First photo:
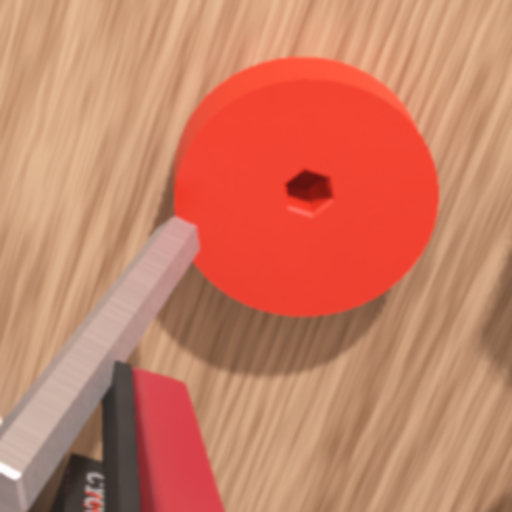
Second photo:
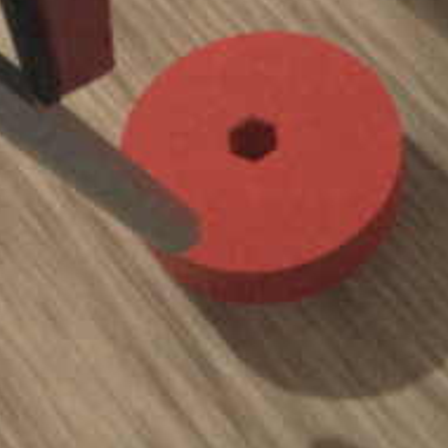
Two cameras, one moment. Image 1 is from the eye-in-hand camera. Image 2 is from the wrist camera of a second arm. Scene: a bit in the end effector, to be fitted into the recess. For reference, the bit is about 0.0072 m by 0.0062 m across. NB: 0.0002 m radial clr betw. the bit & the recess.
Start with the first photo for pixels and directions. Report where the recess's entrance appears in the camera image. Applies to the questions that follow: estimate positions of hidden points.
(308, 192)

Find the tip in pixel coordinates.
(178, 237)

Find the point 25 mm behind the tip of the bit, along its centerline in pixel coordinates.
(133, 301)

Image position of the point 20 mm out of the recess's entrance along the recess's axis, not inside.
(326, 256)

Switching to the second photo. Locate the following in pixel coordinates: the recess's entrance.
(253, 138)

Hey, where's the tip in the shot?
(180, 233)

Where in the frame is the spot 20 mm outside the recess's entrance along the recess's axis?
(235, 59)

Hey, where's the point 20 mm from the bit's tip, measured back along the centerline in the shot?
(110, 179)

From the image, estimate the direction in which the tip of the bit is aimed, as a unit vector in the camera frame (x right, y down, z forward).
[0.27, 0.40, 0.87]

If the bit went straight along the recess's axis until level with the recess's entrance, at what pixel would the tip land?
(188, 257)

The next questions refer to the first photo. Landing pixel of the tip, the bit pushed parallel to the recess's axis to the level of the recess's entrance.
(178, 217)

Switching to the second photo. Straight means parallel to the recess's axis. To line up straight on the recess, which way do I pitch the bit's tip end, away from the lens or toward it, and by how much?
Toward the lens, 3°

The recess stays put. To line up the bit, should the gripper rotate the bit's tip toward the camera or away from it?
Rotate the tip 3° toward the camera.

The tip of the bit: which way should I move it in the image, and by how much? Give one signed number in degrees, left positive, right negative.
17°

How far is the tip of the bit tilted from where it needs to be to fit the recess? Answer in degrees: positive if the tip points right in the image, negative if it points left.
+17°

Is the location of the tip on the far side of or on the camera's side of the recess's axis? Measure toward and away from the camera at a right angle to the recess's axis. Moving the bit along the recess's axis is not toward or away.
camera's side

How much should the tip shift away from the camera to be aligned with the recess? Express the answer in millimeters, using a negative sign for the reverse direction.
+16

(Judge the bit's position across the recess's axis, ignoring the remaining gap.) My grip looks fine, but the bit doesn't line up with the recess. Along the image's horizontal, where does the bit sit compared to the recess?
To the left of it.

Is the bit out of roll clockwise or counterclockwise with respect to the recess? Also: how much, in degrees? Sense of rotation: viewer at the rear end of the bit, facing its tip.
1 degree clockwise

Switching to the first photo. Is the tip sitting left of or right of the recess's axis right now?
left

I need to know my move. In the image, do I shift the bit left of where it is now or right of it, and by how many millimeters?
Right of it, 21 mm
